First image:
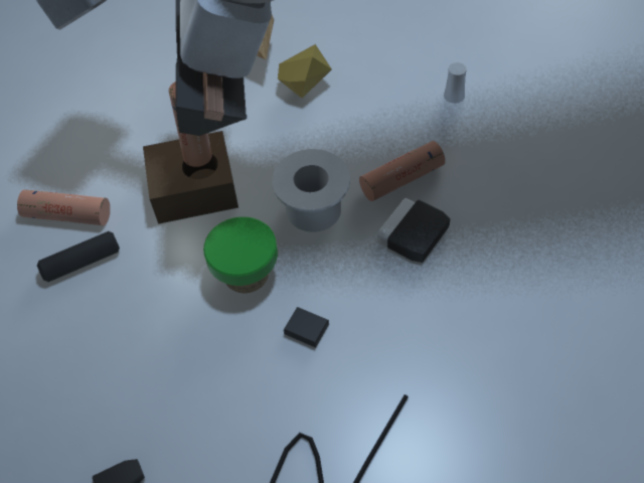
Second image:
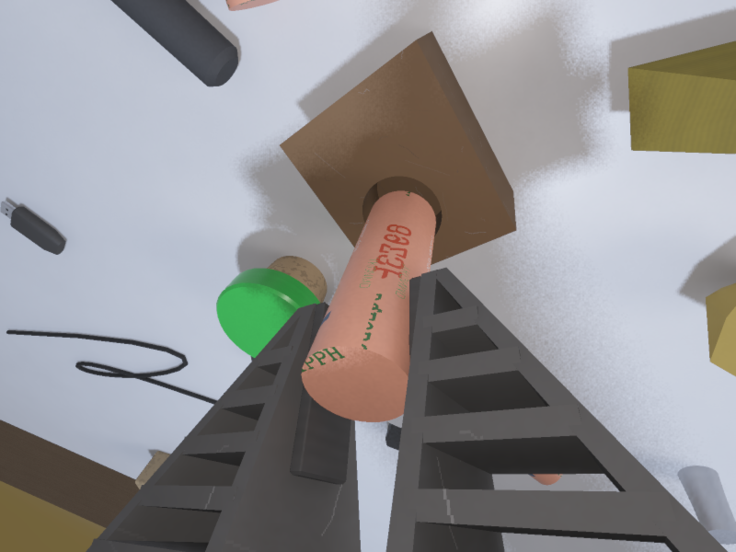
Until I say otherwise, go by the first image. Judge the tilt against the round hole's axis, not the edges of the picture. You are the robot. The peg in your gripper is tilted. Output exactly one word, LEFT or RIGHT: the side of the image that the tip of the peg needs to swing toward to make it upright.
RIGHT
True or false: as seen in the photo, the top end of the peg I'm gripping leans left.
False
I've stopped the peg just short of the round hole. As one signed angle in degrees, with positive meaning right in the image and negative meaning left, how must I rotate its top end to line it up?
-2.3°
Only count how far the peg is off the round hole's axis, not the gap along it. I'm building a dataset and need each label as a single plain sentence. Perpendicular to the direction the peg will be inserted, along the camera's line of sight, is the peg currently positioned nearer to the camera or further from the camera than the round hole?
It is positioned further from the camera.
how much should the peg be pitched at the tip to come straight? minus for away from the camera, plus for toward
-3.0°
